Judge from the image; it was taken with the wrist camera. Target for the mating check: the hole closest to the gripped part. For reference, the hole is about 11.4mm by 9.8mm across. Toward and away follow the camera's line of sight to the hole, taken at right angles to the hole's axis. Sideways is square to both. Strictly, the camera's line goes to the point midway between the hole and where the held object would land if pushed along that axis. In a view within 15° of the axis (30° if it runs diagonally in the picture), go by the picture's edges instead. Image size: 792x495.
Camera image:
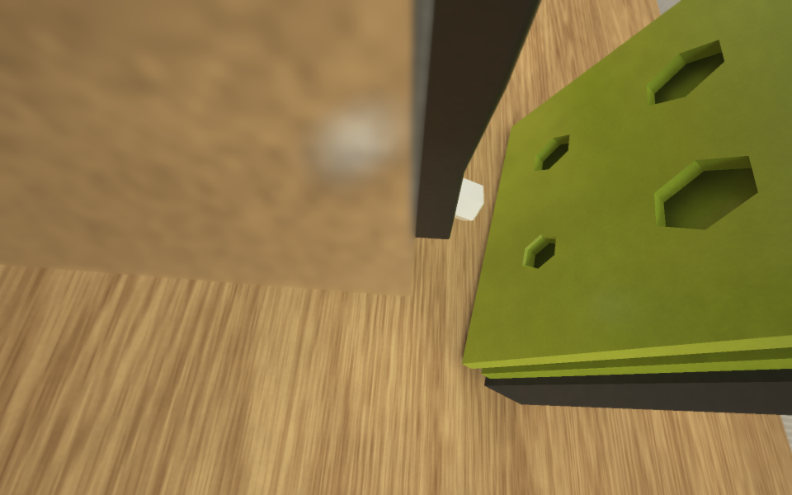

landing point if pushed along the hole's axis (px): [538, 251]
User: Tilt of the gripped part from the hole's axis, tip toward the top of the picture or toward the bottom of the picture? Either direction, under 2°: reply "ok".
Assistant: up
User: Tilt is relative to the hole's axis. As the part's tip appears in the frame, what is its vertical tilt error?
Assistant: Tip tilted up
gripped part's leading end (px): [474, 204]
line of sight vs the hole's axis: 53°
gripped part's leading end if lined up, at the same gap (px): [474, 204]
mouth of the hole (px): [538, 251]
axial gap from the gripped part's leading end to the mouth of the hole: 25.8 mm
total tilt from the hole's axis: 14°
